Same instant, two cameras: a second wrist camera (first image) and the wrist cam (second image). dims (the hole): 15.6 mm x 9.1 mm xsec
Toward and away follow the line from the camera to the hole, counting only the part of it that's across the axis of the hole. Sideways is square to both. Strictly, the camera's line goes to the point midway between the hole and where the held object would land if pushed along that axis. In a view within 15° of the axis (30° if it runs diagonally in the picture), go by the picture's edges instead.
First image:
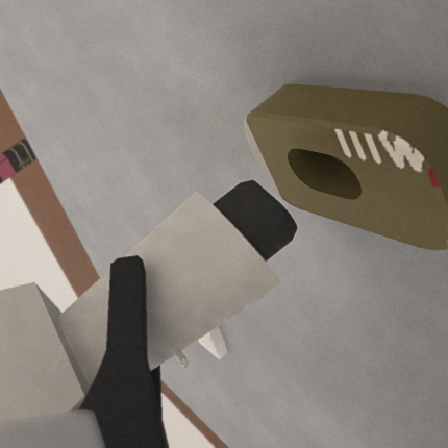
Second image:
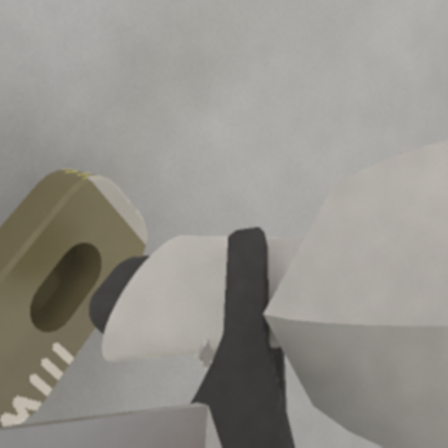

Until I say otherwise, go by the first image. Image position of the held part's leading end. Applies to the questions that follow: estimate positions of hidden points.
(273, 203)

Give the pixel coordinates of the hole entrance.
(322, 173)

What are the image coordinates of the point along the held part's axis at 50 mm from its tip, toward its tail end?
(20, 402)

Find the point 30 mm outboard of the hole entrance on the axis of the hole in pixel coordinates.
(195, 290)

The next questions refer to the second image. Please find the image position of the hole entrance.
(67, 286)

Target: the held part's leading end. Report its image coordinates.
(114, 294)

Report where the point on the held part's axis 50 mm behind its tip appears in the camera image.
(400, 285)

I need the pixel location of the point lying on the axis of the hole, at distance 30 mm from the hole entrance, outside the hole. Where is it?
(191, 336)

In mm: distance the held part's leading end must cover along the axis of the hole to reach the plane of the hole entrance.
10.2 mm

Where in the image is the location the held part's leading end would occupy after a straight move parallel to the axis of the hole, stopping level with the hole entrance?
(76, 280)

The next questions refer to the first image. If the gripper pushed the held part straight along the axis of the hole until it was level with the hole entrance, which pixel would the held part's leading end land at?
(313, 167)

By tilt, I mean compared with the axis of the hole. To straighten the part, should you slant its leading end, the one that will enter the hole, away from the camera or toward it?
away

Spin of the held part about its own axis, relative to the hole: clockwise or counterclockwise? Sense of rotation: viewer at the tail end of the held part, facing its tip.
Clockwise

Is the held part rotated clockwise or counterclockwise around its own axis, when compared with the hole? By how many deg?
Clockwise, 13.8 deg

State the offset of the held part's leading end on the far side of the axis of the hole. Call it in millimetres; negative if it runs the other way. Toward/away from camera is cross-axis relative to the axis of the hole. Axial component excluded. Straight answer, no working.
0.9

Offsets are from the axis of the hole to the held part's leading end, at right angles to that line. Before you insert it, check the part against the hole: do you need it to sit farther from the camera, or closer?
Closer

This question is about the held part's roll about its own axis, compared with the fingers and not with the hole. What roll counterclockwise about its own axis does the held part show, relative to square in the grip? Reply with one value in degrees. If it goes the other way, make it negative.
-2.4

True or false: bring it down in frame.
True
